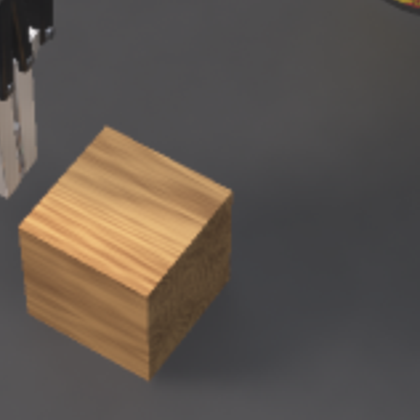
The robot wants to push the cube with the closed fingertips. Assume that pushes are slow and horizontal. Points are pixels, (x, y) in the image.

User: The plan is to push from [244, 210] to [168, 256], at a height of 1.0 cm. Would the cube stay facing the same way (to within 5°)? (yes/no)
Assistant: yes
